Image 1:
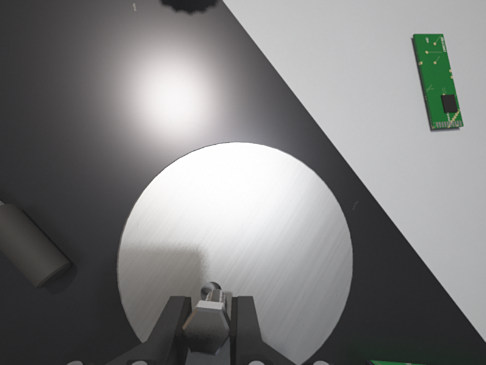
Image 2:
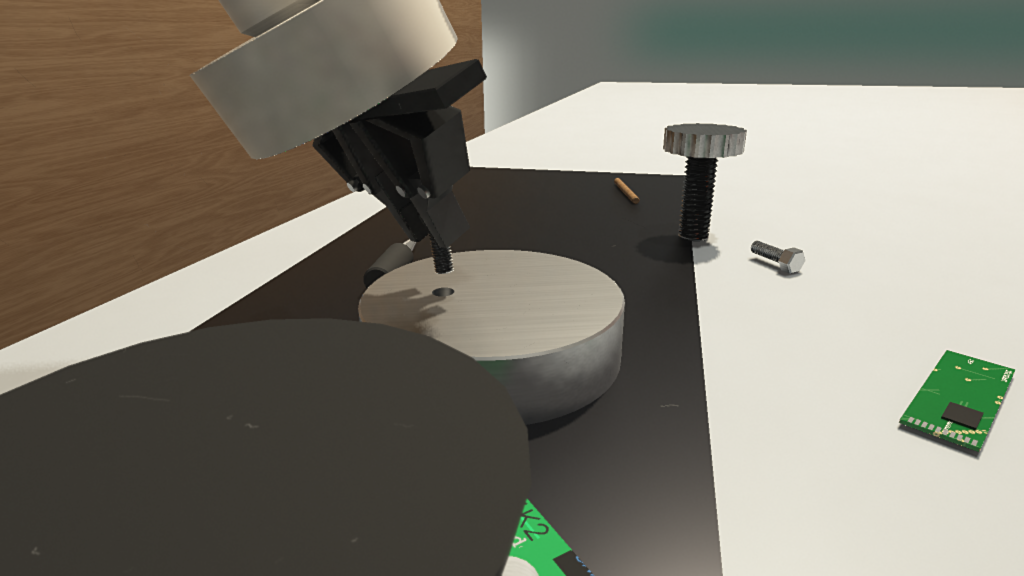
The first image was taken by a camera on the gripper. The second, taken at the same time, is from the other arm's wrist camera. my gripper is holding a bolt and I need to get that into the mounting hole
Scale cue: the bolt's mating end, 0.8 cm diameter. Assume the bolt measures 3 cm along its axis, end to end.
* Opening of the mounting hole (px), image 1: (211, 292)
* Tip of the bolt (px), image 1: (216, 298)
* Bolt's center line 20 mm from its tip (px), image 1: (210, 318)
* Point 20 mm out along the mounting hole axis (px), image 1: (213, 308)
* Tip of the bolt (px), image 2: (444, 271)
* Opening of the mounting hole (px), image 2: (443, 291)
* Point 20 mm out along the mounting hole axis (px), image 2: (440, 245)
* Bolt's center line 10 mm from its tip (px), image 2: (440, 247)
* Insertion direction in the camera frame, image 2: [0.01, 0.92, 0.39]
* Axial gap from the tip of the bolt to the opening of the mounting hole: 9.5 mm
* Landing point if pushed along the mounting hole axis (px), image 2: (445, 293)
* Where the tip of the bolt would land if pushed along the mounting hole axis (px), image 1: (215, 292)
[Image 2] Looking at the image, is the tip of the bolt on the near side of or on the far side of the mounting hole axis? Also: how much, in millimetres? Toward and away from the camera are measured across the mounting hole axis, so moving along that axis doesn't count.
1.5 mm to the near side
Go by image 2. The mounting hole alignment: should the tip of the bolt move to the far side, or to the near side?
Far side
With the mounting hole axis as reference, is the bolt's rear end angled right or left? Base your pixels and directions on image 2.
Left
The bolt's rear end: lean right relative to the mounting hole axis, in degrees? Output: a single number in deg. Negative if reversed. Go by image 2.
-5.2
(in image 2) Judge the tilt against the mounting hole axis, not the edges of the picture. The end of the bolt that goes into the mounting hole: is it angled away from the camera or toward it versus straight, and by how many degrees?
Toward the camera, 6.9°
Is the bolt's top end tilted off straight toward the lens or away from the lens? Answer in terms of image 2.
Away from the lens, 6.9 degrees.
